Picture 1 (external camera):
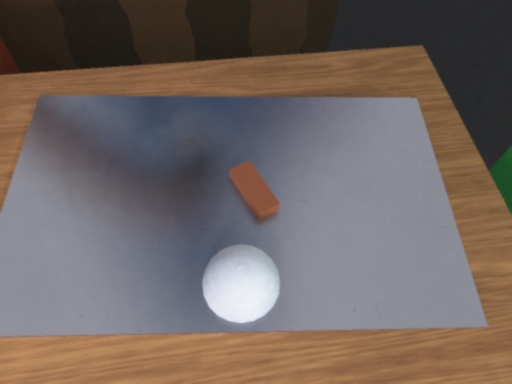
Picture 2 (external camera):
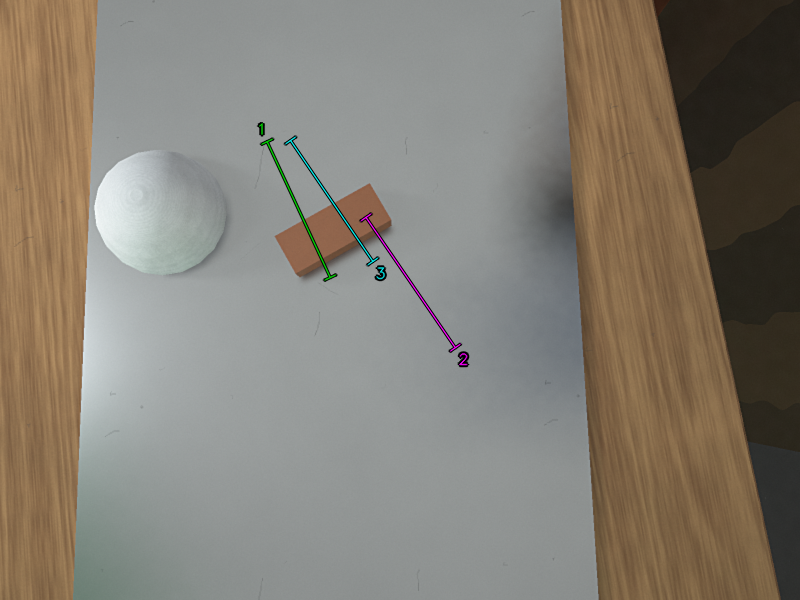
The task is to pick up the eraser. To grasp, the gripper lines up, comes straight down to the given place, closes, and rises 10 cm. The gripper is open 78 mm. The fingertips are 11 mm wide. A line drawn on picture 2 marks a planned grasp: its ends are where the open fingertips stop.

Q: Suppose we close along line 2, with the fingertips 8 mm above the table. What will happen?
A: A finger hits the eraser on the way in.
